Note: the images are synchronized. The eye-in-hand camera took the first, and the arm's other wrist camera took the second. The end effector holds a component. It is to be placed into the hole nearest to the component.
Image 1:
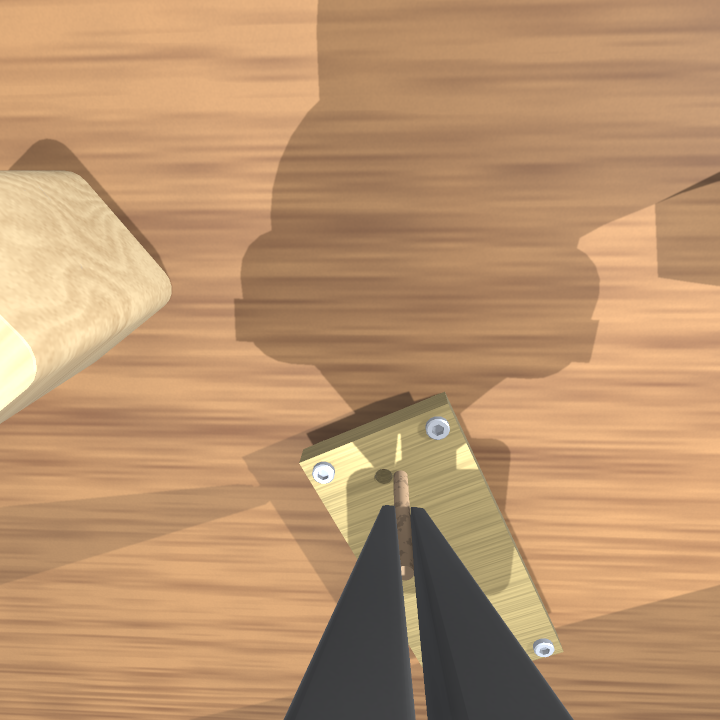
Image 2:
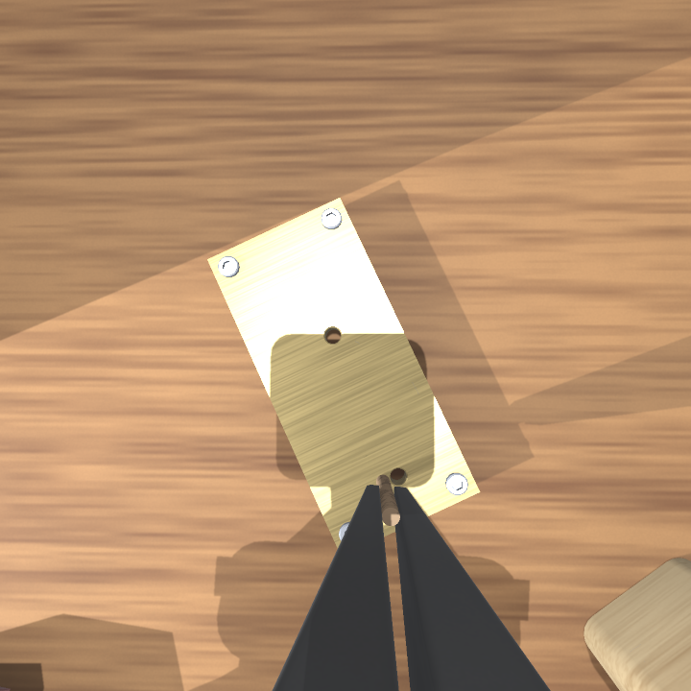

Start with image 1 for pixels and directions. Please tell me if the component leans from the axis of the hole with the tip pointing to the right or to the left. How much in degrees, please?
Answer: 0 degrees
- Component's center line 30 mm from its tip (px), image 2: (389, 508)
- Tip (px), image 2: (382, 481)
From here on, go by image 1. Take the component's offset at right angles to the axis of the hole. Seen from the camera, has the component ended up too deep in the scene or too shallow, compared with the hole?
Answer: Too shallow
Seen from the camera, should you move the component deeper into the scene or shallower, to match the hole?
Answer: Deeper
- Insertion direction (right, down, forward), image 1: [0.05, -0.36, 0.93]
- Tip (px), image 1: (400, 476)
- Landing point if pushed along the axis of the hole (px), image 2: (382, 480)
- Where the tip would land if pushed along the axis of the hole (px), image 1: (400, 474)
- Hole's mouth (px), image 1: (383, 477)
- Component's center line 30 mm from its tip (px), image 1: (403, 550)
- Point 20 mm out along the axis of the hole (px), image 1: (383, 521)
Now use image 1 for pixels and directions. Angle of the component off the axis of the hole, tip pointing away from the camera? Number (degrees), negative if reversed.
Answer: 0
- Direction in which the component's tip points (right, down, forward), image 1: [0.05, -0.36, 0.93]
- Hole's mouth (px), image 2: (398, 477)
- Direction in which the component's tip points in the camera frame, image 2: [0.03, 0.07, 1.00]
